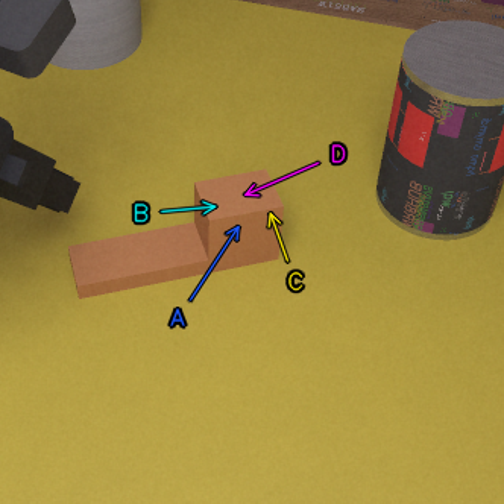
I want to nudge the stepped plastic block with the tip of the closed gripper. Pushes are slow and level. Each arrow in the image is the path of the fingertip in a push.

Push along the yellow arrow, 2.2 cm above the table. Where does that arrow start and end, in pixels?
From (287, 261) to (270, 213)

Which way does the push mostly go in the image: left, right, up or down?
up

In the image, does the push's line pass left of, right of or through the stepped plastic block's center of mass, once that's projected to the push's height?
Right of it

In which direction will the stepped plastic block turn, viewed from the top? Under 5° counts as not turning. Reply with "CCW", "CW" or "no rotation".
CCW
